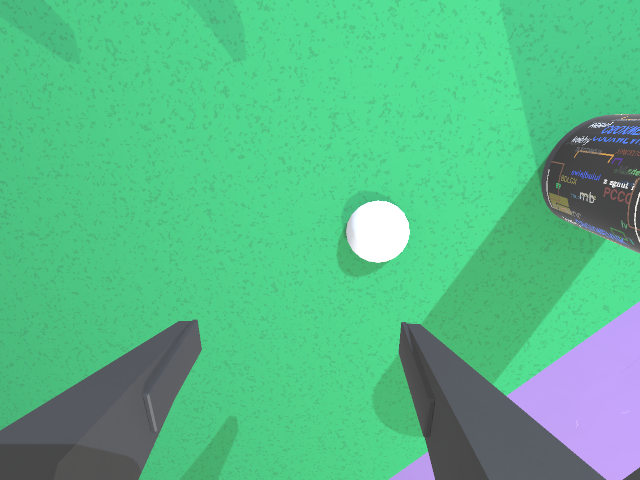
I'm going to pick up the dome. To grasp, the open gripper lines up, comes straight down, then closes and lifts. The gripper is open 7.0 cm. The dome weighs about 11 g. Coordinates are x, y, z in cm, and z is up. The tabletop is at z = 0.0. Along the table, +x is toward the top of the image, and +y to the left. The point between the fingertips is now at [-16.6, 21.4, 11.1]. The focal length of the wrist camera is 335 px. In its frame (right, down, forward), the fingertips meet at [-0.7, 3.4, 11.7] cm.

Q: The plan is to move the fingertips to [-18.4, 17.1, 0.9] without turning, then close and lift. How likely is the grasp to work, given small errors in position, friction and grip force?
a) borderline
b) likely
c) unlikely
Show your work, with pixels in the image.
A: Open fingertips: [325, 264] and [433, 265]
Their height above the table: 0.9 cm
Way in: clear.
The fingers overlap it by 0.6 cm from their tips.
They meet a corner or a slope.
That's too steep for friction to hold.
Answer: c
